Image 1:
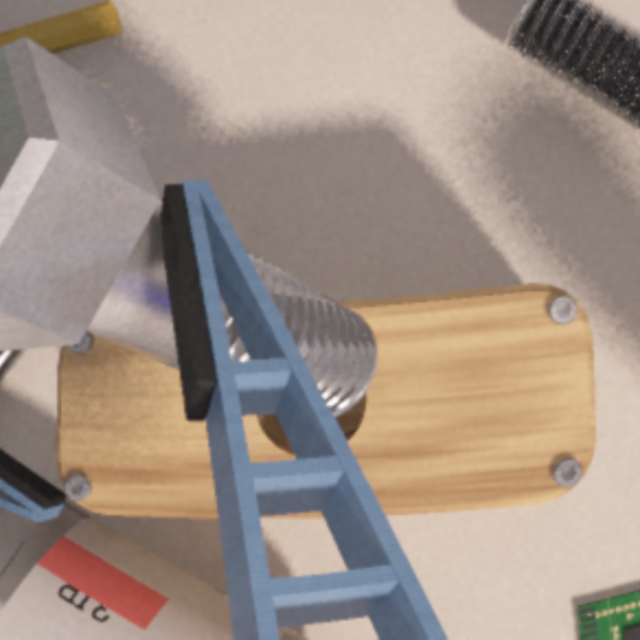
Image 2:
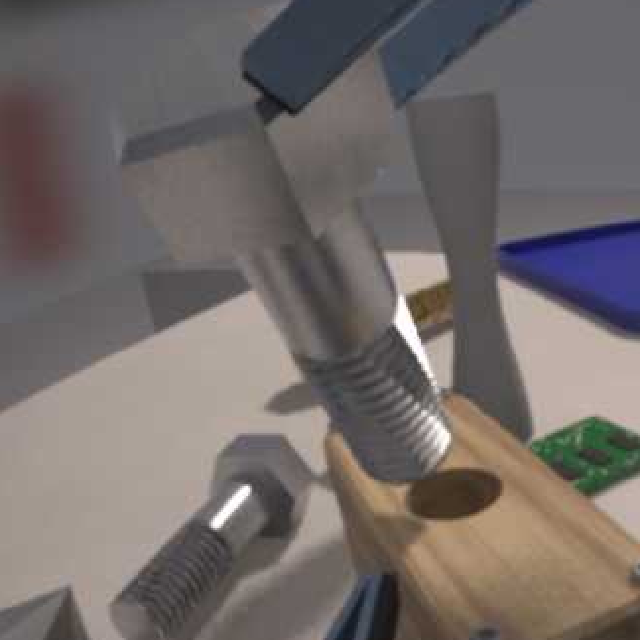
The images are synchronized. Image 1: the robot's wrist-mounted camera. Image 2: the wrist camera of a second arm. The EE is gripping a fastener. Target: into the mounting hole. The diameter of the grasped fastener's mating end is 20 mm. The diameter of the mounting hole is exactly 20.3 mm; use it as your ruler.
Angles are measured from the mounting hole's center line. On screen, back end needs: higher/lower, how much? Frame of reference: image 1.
Lower, 16.4°
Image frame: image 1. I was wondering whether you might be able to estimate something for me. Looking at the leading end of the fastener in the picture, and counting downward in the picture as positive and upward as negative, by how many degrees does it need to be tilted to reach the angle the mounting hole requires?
-16.4°
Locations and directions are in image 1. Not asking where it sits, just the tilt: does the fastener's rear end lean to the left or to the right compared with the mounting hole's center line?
Left
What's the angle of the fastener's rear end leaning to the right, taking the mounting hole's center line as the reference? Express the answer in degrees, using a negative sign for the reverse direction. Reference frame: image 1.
-24.0
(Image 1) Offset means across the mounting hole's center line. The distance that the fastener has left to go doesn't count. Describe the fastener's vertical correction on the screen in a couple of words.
Move it down
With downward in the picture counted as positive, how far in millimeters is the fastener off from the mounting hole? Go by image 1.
-6.5 mm
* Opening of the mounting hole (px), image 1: (310, 401)
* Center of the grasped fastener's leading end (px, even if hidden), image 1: (329, 364)
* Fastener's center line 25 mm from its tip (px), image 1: (244, 325)
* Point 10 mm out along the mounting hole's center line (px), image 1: (303, 404)
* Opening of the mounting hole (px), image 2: (453, 492)
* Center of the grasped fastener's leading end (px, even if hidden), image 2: (405, 444)
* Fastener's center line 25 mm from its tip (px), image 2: (365, 366)
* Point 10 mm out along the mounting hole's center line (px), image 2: (445, 448)
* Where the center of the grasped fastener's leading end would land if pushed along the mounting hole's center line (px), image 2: (414, 493)
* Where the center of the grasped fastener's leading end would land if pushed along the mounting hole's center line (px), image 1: (335, 363)
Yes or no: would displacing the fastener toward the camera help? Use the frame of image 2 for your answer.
Yes
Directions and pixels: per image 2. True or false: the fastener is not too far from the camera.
False
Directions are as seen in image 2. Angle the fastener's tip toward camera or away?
toward
